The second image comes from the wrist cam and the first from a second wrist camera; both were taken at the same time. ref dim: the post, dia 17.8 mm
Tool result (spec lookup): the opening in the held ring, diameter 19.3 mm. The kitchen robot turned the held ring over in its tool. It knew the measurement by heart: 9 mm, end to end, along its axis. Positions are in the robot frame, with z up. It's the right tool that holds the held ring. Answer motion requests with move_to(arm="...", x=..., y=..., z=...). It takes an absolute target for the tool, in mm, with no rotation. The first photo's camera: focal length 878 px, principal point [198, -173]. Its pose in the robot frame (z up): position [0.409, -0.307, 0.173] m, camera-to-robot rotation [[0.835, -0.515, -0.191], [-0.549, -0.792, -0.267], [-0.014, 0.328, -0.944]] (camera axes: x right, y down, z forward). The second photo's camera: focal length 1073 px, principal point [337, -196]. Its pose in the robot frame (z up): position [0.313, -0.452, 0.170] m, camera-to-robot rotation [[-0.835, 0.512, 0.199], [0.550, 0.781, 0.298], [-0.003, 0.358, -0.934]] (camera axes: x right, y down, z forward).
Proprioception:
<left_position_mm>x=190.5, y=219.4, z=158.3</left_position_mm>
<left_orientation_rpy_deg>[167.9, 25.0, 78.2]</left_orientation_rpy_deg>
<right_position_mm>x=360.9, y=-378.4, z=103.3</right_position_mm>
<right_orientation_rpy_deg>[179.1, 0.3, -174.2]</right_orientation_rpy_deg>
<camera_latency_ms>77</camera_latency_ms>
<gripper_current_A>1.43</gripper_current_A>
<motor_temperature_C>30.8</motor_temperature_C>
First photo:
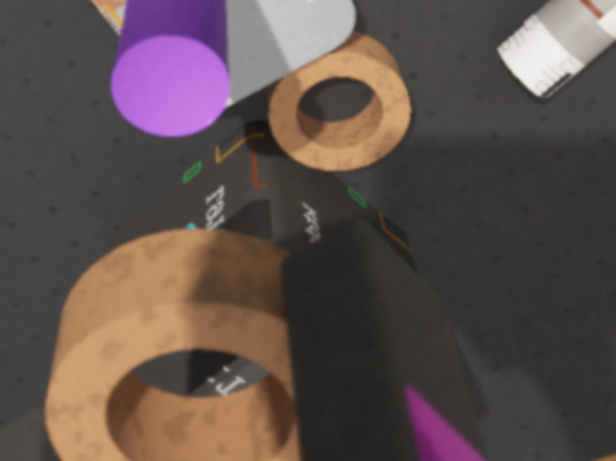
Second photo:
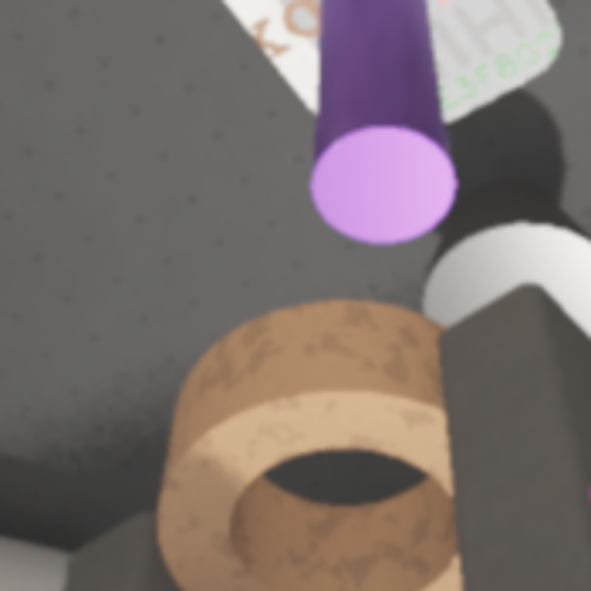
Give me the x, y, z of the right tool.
x=360.9, y=-378.4, z=103.3
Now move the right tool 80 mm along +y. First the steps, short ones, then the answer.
Now at x=360.9, y=-378.4, z=103.3
Move by x=0.0, y=80.0, z=0.0
x: 360.9 + 0.0 = 360.9
y: -378.4 + 80.0 = -298.4
z: 103.3 + 0.0 = 103.3
=> move_to(arm="right", x=360.9, y=-298.4, z=103.3)
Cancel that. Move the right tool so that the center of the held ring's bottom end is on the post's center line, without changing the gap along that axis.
move_to(arm="right", x=359.6, y=-371.4, z=103.3)
